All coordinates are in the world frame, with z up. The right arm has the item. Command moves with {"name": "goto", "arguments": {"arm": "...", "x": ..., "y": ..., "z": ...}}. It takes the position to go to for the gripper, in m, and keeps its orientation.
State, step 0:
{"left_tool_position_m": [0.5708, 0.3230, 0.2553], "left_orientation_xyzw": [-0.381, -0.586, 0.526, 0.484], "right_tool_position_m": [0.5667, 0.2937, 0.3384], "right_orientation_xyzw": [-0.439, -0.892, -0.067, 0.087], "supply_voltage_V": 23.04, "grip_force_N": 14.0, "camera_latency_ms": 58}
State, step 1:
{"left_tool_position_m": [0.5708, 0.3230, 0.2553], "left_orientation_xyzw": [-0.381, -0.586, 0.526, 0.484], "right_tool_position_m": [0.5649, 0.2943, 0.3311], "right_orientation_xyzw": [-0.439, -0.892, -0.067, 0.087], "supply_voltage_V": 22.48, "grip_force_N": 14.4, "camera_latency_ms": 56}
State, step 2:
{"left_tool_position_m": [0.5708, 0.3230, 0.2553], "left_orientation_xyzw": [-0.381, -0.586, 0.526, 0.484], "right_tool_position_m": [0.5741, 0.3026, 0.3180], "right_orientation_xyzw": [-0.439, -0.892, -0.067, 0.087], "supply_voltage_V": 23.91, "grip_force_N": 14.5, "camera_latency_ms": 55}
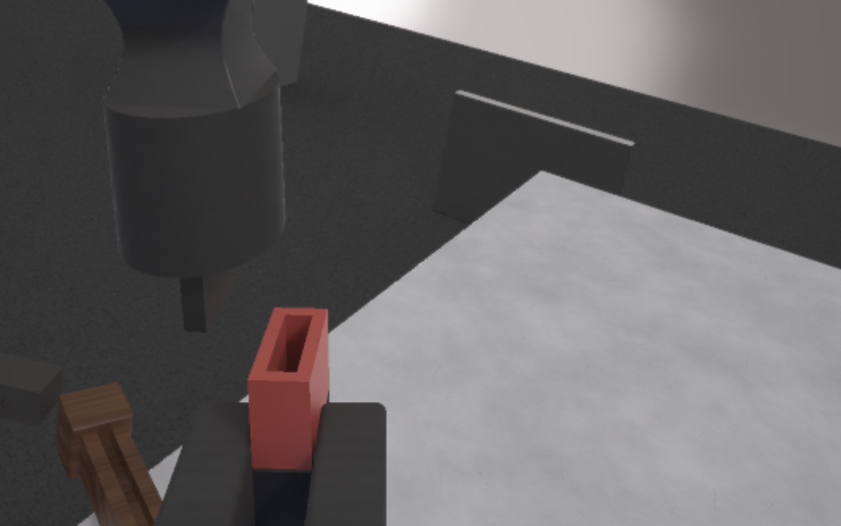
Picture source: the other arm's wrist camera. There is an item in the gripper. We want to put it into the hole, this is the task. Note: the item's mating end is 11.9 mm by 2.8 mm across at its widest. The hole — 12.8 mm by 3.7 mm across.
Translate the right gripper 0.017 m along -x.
{"name": "goto", "arguments": {"arm": "right", "x": 0.5571, "y": 0.3026, "z": 0.3180}}
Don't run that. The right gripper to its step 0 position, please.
{"name": "goto", "arguments": {"arm": "right", "x": 0.5667, "y": 0.2937, "z": 0.3384}}
